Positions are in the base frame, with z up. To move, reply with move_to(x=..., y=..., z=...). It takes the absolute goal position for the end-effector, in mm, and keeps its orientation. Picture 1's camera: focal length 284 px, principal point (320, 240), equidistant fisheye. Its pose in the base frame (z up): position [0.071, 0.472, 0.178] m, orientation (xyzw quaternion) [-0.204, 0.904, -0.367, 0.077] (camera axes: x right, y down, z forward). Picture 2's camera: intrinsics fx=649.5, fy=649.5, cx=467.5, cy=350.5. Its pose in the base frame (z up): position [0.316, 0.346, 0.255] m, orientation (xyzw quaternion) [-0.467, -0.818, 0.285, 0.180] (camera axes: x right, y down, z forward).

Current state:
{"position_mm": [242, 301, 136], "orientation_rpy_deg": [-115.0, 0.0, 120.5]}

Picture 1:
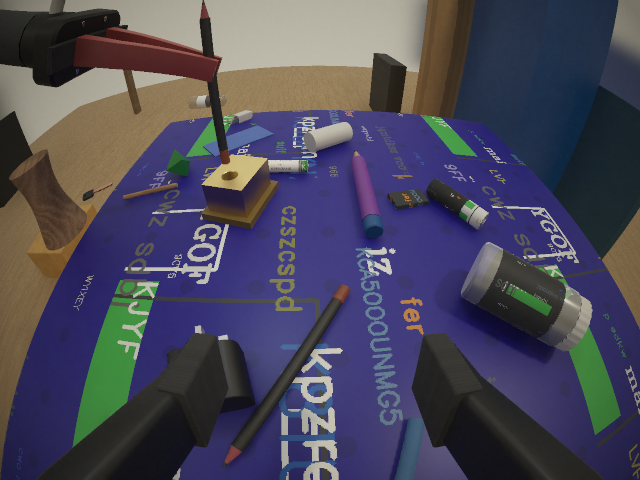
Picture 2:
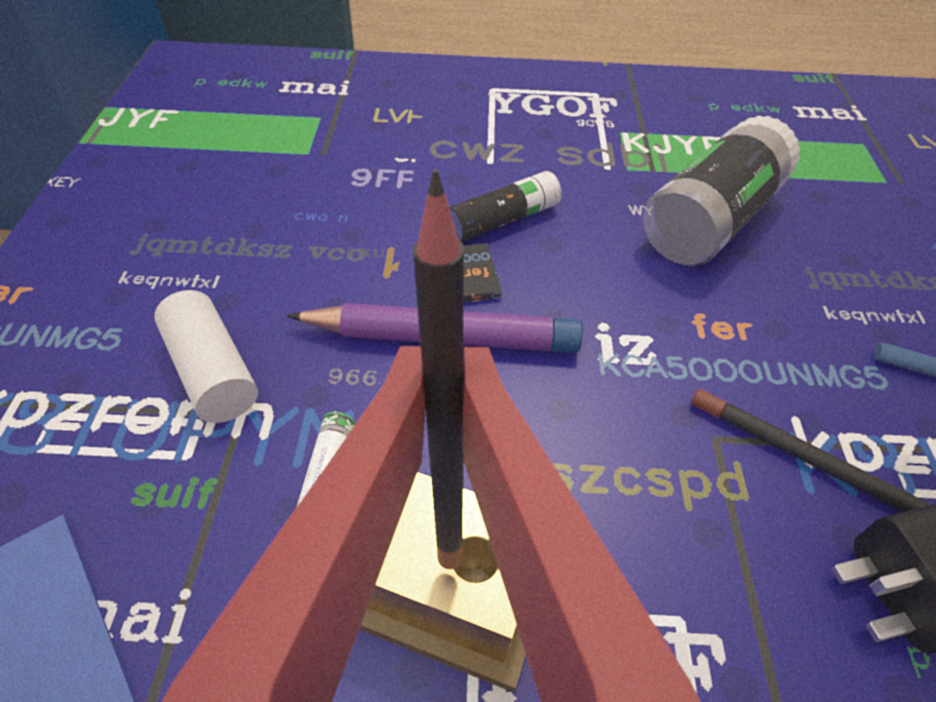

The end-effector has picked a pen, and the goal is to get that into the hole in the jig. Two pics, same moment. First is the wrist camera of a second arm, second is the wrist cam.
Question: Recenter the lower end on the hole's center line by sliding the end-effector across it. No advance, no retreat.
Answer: move_to(x=235, y=307, z=136)

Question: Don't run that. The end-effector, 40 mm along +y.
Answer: move_to(x=242, y=341, z=136)

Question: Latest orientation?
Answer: [-115.0, 0.0, 120.5]
